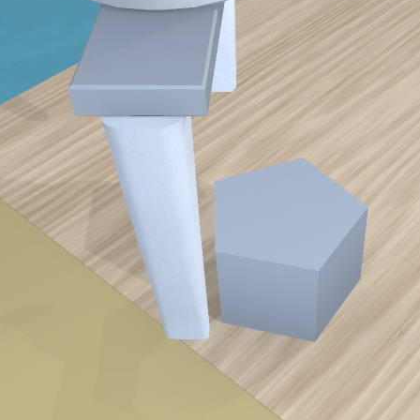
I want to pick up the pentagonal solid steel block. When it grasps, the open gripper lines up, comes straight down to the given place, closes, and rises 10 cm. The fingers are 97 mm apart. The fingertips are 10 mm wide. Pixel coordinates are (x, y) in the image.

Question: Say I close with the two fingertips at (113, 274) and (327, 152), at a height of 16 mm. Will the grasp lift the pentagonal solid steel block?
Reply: No
